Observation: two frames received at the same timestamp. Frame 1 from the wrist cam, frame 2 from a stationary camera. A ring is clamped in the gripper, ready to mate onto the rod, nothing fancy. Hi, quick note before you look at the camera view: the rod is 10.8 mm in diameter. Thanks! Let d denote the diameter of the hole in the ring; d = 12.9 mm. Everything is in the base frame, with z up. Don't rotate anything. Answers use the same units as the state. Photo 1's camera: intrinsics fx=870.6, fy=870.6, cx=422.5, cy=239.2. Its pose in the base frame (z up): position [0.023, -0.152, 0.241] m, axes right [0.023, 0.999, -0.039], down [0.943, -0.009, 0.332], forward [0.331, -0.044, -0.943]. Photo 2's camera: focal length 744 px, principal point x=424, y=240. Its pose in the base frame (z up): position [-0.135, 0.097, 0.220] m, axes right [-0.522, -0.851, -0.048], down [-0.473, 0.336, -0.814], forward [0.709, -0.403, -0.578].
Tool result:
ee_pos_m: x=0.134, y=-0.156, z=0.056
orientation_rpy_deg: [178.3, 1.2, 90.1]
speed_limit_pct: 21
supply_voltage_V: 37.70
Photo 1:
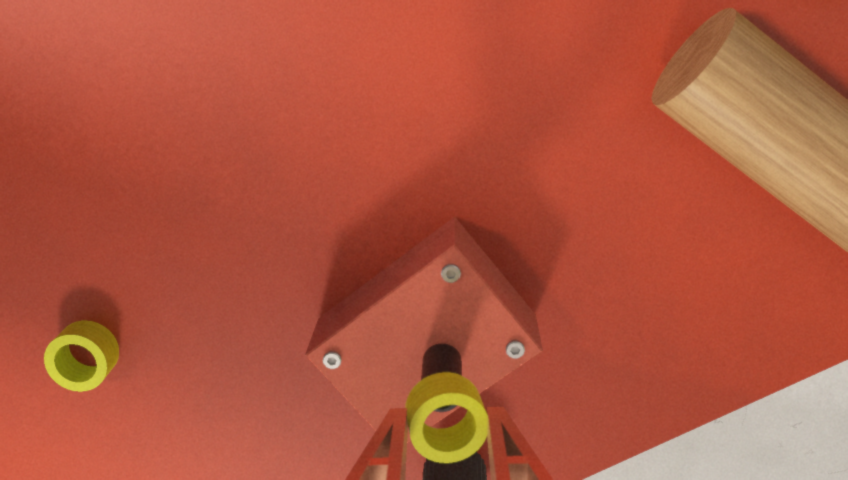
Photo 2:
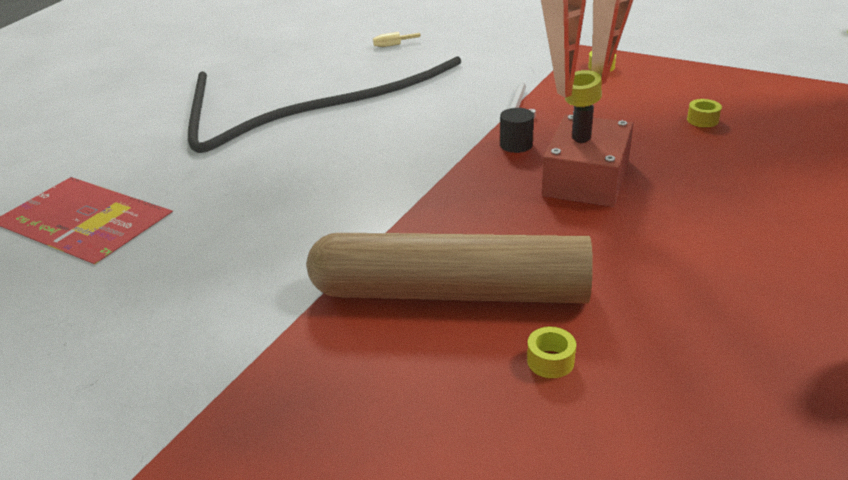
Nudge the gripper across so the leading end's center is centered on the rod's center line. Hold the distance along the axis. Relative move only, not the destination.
x=0.000, y=-0.001, z=0.000
